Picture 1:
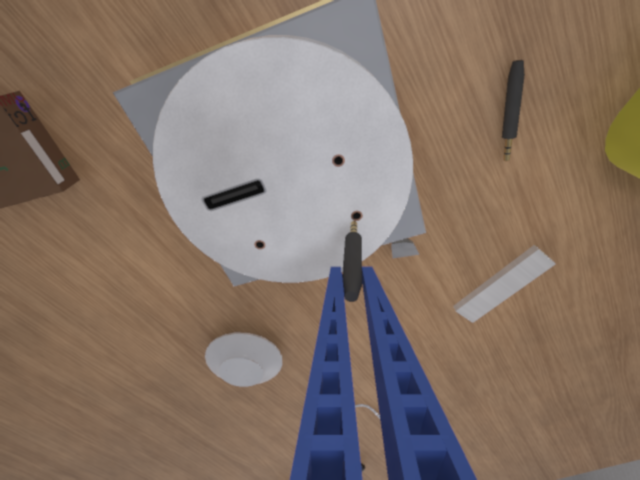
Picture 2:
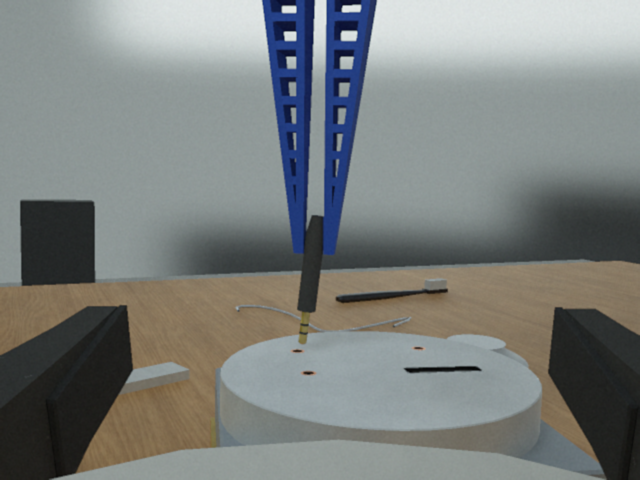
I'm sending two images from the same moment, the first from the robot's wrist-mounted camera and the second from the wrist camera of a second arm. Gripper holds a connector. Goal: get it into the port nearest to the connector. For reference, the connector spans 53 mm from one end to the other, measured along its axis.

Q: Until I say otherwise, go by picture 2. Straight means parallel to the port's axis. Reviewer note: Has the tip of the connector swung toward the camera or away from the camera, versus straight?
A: The tip has swung 1.5° away from the camera.
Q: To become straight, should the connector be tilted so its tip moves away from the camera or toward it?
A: It should be tilted so its tip moves toward the camera.
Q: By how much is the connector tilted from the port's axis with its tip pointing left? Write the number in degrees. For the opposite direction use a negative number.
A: 5.5
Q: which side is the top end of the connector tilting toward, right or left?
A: right
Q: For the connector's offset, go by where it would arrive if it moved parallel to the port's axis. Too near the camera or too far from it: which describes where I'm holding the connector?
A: Too far from it.
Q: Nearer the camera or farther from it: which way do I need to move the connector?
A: Nearer the camera.
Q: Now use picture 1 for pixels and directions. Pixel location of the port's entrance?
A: x=356, y=215
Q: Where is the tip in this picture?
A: x=354, y=223
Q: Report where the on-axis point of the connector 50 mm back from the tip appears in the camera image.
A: x=351, y=291
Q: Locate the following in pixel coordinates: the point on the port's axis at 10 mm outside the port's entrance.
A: x=358, y=226
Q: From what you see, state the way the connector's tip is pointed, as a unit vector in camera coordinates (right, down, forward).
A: [0.10, -0.53, 0.84]
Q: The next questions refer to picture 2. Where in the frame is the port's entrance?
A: x=297, y=351
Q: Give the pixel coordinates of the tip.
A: x=302, y=343
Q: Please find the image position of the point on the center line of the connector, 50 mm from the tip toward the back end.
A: x=317, y=223
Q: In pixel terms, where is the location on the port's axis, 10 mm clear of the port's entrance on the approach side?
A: x=298, y=327
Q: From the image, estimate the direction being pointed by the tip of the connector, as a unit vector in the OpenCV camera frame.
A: [-0.12, 0.98, 0.12]
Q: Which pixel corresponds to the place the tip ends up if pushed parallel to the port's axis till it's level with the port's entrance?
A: x=302, y=349
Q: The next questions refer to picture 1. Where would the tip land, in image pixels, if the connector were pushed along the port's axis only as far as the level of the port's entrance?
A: x=353, y=220
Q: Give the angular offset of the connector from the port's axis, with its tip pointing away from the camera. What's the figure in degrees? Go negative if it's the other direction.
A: 1.6
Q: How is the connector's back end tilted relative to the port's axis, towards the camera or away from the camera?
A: towards
